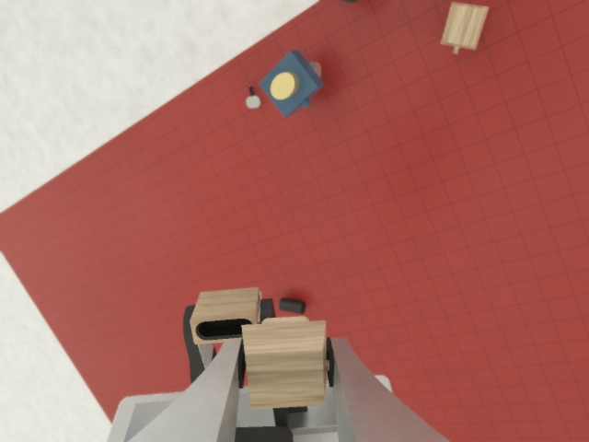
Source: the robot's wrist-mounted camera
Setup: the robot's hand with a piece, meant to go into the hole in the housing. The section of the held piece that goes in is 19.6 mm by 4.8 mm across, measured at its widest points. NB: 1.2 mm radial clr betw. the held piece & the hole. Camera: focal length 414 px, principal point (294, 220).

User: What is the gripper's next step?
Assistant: Roll the piece 2 deg counterclockwise, as seen from its tail end. Shift the piece 24 mm left and 6 mm to the far side. Then slide it straight in.
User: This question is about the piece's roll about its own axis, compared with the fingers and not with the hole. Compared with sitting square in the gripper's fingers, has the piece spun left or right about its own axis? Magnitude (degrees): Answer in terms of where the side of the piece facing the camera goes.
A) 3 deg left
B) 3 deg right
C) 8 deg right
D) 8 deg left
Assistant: A
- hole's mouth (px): (224, 329)
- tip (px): (285, 322)
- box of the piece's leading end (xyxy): [262, 316, 308, 328]
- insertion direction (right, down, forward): [-0.02, -0.34, 0.94]
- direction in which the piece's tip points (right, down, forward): [-0.02, -0.34, 0.94]
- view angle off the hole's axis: 35 deg
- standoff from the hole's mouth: 0 mm
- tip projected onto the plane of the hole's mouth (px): (285, 321)
